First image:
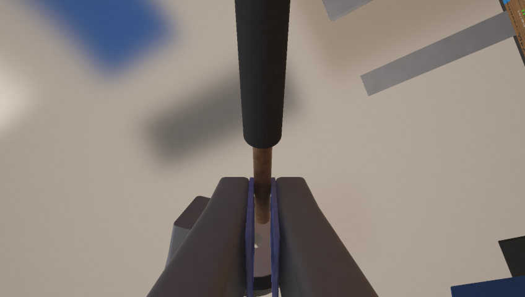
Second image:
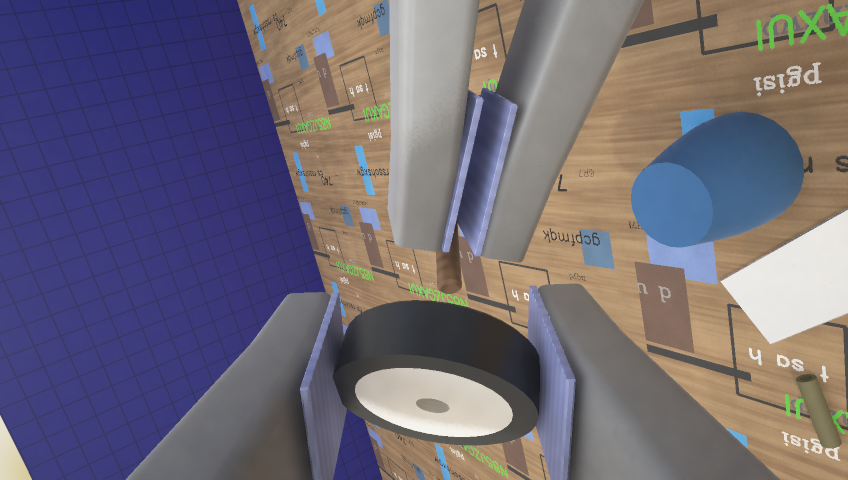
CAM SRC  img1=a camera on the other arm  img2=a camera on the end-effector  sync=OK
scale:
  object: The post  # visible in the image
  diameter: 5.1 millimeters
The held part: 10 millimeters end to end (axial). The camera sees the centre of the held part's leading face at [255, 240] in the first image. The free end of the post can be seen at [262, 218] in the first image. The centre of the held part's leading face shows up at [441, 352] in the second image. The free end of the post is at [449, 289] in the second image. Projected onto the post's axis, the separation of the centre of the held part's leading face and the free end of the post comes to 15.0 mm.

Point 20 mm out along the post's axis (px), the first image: [262, 242]
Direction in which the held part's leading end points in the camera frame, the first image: [0.18, -0.58, -0.79]
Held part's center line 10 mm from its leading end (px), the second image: [432, 404]
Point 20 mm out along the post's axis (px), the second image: [455, 381]
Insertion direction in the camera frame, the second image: [-0.02, -0.78, 0.63]
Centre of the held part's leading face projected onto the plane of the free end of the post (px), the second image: [438, 284]
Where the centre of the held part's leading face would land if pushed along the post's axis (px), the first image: [254, 221]

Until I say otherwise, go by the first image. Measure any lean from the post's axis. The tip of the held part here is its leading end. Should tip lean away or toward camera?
away

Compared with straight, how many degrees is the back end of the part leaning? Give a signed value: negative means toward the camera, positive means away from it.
+2.8°

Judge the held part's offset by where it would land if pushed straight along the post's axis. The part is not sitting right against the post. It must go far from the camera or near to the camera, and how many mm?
Far from the camera, by 1.1 mm.

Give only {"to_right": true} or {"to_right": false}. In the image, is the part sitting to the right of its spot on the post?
{"to_right": false}

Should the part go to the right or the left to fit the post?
It should go to the right.

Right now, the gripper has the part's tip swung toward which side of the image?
Right

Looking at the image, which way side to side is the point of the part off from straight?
Right

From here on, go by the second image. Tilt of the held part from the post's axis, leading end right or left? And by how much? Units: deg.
Right, 10.8°

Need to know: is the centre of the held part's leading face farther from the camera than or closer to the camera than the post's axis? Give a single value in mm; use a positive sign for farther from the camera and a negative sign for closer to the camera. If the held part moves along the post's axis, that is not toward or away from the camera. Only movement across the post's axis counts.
-1.8

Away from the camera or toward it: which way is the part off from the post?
toward
